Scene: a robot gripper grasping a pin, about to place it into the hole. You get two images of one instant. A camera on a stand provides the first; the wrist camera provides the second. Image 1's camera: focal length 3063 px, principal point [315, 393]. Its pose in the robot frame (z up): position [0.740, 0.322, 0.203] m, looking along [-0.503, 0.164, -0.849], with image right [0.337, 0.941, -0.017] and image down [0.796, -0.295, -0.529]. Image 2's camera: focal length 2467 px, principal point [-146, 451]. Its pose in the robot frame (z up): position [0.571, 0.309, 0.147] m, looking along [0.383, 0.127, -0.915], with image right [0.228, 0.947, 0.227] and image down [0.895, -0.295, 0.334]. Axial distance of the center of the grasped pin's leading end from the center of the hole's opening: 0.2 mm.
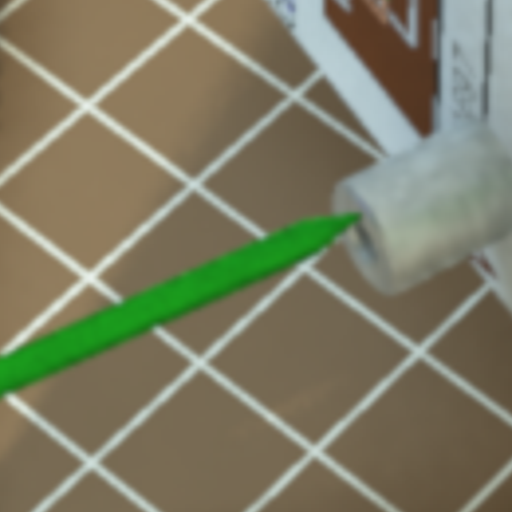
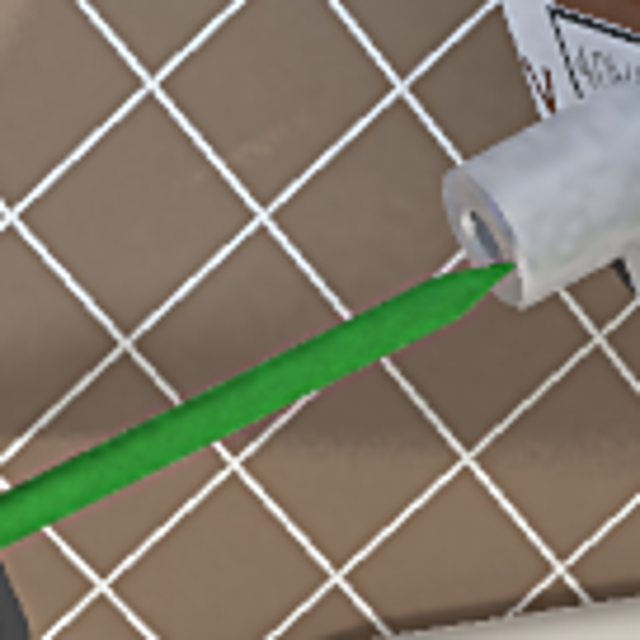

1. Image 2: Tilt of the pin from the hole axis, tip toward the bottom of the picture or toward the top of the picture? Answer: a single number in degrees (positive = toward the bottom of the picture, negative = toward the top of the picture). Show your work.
Tip at [512, 264]
30 mm back along its center line: [36, 503]
If it were straight, that would be at [41, 519]
The difference has a component of 16.6 px toward the top of the picture
At about 18.21 px/mm, that's 16.6 / 18.21 = 0.9 mm
Its rear end leans asin(0.9 / 30) = 2° that way, so its tip points toward the bottom of the picture
Answer: 2
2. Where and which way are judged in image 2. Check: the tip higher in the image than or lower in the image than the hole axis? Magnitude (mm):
Lower, 1.9 mm
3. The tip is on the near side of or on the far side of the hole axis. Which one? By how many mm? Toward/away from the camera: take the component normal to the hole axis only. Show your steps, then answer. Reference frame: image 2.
Image 2: tip at [512, 264], hole at [482, 241]
Image 1: tip at [361, 214], hole at [361, 241]
Let g be the gap along the axis, d the offset away from image 2's camera, and s the offset downward in image 2
s ≈ 1.9 mm
In image 2 it looks -0.8 mm out along the axis: 0.95 g + 0.3 d = -0.8
In image 1 it looks -1.7 mm across the axis (down is positive): 0.84 d + 0.54 s = -1.7
Solving: g = 0.2 mm, d = -3.2 mm
Answer: Near side, 3.2 mm
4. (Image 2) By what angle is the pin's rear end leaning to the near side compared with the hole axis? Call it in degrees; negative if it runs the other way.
2
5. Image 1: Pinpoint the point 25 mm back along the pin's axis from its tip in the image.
[44, 357]
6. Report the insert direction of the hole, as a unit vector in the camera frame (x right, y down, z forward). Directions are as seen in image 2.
[0.88, -0.47, 0.05]
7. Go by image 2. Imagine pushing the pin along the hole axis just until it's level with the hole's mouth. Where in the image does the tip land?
[515, 262]
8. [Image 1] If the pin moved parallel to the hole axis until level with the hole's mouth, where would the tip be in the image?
[363, 213]
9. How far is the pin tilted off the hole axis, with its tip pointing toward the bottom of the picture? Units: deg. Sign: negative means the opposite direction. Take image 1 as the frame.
3
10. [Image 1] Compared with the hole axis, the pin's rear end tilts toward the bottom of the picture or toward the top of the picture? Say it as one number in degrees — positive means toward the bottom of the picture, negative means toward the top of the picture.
-3
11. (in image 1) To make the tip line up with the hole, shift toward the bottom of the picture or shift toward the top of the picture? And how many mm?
Down, 1.7 mm
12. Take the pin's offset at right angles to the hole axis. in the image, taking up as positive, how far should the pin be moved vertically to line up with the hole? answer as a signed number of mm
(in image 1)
-1.7 mm
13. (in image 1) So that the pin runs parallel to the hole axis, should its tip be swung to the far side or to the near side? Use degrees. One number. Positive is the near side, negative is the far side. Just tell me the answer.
0
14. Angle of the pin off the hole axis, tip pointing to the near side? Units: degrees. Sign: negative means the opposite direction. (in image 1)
0
